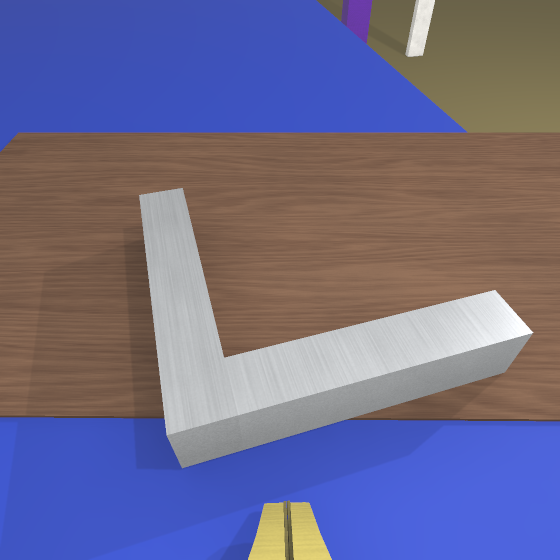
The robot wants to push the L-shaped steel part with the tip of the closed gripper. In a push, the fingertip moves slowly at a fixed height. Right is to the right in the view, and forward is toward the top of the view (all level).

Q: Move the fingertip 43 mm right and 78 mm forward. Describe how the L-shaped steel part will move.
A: It slides, and turns counterclockwise by about 25° (seen from above).

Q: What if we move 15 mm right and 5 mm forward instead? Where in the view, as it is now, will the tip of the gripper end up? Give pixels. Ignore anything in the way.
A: (329, 494)
